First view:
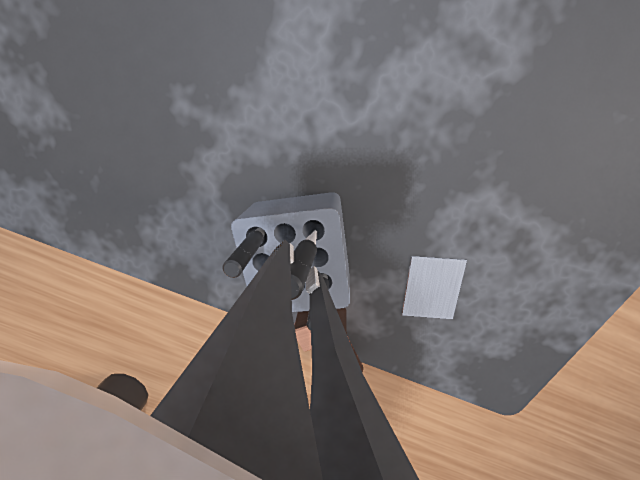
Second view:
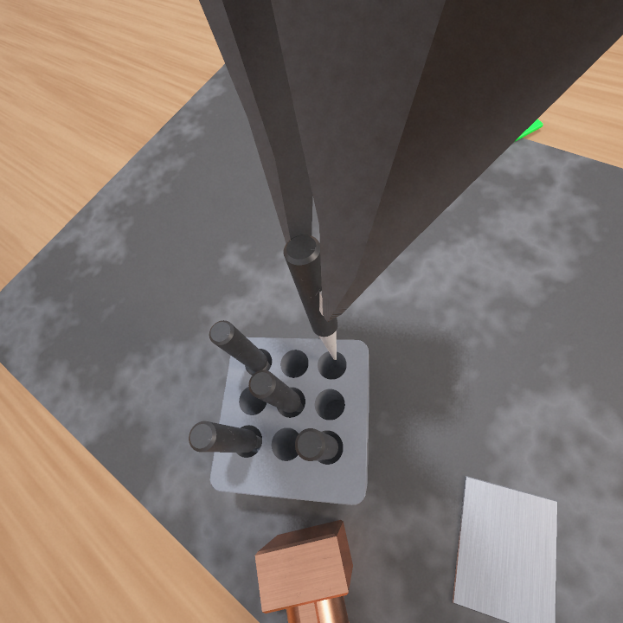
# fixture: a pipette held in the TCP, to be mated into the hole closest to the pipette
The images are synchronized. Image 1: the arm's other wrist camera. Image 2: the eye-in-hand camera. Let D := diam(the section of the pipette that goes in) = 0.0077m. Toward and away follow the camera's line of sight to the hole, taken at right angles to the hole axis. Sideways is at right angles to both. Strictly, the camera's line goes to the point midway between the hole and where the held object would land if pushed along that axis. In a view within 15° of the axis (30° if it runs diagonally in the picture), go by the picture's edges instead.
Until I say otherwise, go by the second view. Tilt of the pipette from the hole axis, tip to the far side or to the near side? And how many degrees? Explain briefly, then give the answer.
Tip at (335, 358)
50 mm back along its center line: (317, 302)
If it were straight, that would be at (318, 316)
The difference has a component of 14.3 px to the far side
At about 2.92 px/mm, that's 14.3 / 2.92 = 4.9 mm
Its tail end leans asin(4.9 / 50) = 6° that way, so its tip points to the near side
Answer: 6 deg to the near side
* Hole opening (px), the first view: (313, 230)
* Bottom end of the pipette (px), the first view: (315, 231)
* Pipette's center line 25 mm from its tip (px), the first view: (309, 243)
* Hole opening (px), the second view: (332, 365)
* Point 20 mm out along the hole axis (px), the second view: (326, 353)
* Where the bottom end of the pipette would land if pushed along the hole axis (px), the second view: (336, 362)
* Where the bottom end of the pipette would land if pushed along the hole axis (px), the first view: (316, 227)
